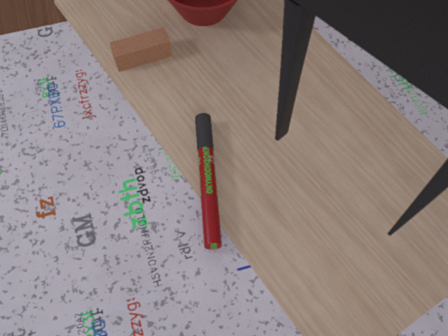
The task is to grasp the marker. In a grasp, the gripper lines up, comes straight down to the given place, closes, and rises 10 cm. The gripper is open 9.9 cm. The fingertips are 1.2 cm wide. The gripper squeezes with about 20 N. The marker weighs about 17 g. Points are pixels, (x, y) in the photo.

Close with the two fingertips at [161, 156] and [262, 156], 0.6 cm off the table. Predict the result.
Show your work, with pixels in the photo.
Way in: clear.
The fingers overlap it by 1.0 cm from their tips.
Width at the pads: 1.5 cm
Once gripped, the pads press on it head-on.
Weight: about 17 g
Center of mass: [207, 177], 2.7 cm horizontally from the middle of where it's gripped
The pads can hold that.
Answer: It's held firmly, and lifts cleanly.
